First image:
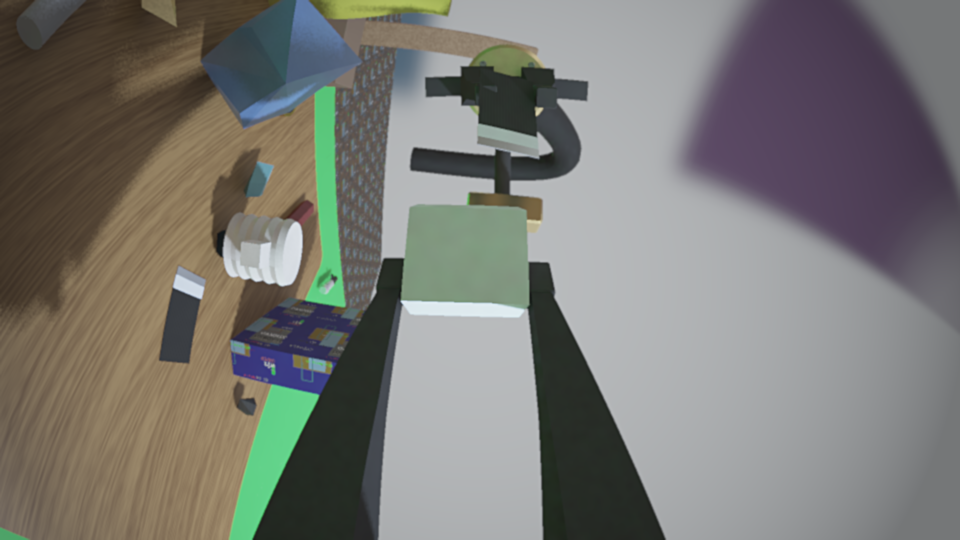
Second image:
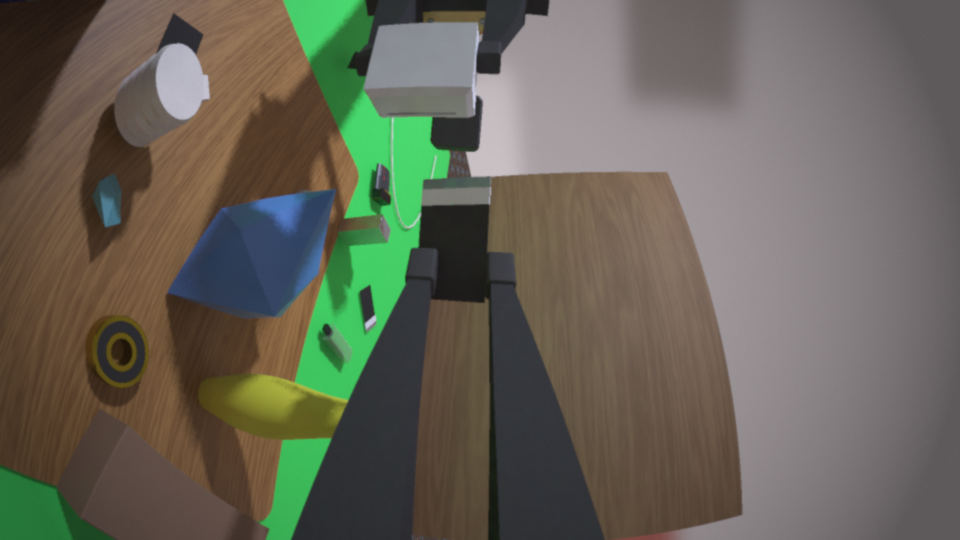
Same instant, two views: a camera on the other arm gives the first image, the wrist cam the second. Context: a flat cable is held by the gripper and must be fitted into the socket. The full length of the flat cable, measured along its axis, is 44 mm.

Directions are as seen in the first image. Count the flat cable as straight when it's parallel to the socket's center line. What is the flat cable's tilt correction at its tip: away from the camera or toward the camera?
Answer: The tip needs 2° toward the camera.
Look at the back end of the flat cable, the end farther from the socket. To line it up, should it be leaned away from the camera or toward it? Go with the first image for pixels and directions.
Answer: Away
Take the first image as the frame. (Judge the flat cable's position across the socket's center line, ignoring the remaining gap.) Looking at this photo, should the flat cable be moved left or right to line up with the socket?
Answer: It should be moved left.
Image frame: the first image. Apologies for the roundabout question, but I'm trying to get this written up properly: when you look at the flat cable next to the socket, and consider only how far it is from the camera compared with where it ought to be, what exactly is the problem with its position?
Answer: It's too far from the camera
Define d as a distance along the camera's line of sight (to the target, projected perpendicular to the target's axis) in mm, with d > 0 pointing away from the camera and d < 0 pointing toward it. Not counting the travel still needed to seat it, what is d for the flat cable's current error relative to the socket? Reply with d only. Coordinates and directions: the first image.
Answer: 2.2
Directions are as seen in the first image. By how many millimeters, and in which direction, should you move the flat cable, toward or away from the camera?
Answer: 2.2 mm toward the camera
